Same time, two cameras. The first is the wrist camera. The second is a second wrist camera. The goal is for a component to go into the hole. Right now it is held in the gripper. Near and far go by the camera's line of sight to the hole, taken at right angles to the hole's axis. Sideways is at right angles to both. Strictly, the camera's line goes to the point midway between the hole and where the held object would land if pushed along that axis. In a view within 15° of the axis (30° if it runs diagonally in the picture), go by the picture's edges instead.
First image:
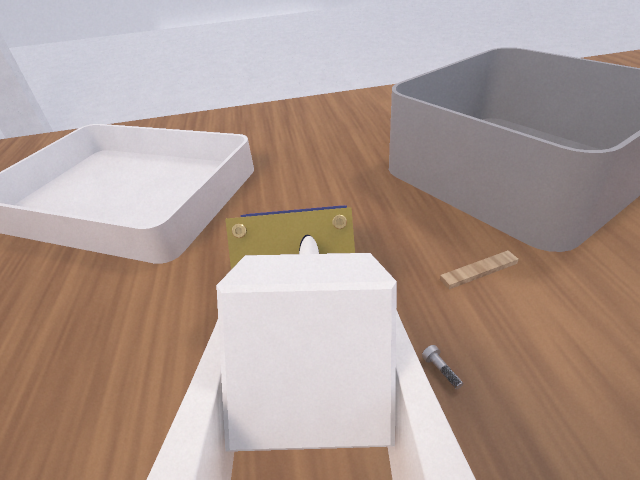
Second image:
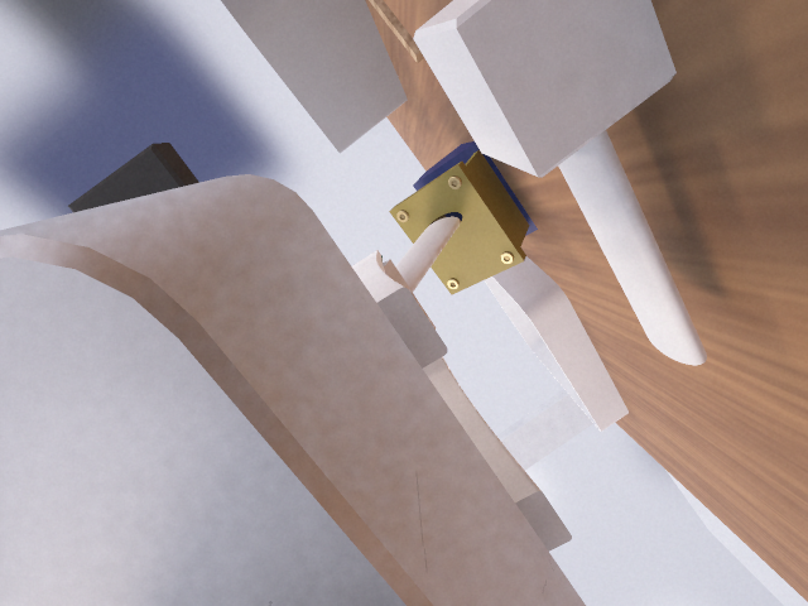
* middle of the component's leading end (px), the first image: (309,260)
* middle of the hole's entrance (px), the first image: (309,259)
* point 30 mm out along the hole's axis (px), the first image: (307,272)
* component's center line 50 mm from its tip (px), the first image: (309,292)
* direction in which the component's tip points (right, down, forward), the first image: [-0.02, -0.13, 0.99]
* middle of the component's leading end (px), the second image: (441,228)
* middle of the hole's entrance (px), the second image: (443,225)
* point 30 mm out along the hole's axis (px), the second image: (422,255)
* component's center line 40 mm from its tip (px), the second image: (411,268)
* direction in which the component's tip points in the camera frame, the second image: [0.36, -0.52, 0.77]
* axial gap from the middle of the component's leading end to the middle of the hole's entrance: 4.1 mm
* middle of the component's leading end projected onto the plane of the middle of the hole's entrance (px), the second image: (443,225)
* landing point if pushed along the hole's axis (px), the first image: (309,259)

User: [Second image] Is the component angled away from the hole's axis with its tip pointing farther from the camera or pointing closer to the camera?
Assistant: farther

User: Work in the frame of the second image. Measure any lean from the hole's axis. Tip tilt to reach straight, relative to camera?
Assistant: 2° toward the camera.

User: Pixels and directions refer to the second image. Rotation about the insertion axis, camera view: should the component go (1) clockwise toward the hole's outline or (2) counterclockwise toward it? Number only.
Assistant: 2

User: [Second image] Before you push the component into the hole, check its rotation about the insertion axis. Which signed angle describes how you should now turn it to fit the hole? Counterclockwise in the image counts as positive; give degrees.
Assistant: +4°

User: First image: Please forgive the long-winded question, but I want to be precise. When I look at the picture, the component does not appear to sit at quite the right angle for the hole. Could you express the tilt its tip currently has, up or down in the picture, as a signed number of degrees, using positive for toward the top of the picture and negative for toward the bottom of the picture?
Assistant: +2°

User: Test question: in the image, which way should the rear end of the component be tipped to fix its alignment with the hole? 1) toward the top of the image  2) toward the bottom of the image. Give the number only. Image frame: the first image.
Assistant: 1

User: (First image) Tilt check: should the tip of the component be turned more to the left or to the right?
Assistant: right

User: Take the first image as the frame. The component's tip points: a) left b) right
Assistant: a
